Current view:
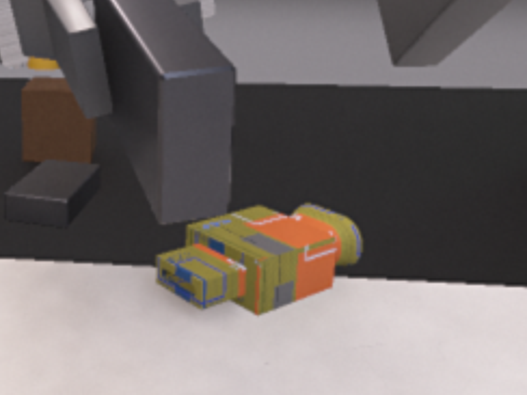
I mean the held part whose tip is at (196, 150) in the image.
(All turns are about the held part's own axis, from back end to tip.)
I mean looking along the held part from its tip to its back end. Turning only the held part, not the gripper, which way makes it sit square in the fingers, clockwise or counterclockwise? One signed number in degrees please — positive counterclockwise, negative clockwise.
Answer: 8

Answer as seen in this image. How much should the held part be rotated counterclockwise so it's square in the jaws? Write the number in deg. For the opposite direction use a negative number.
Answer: 8

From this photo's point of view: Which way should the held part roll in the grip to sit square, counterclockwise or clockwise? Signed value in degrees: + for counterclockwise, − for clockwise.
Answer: 8

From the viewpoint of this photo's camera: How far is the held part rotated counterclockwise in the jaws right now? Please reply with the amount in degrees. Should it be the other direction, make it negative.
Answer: -8
